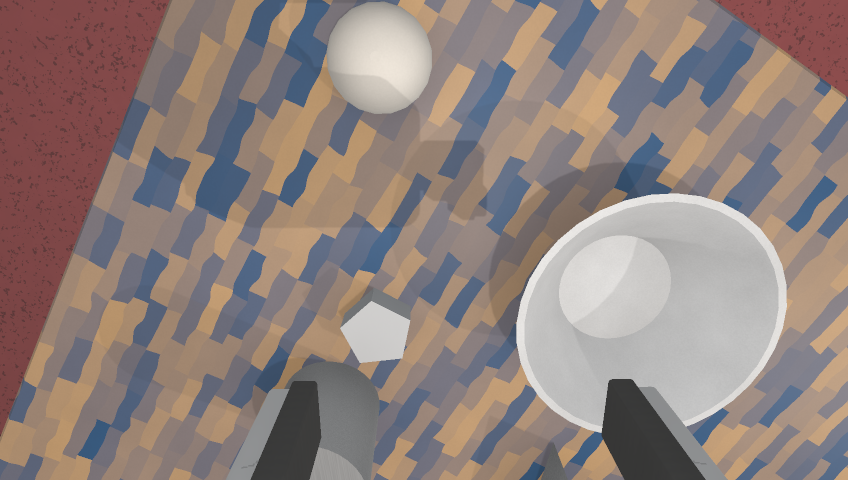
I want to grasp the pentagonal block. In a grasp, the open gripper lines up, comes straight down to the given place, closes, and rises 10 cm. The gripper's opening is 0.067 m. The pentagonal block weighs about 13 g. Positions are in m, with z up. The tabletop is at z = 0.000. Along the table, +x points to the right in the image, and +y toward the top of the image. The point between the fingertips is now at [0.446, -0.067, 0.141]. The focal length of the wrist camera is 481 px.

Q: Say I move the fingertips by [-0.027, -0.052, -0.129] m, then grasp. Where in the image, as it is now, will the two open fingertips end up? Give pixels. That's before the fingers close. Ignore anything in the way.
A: [322, 336] and [450, 335]

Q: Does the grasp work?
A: Yes.
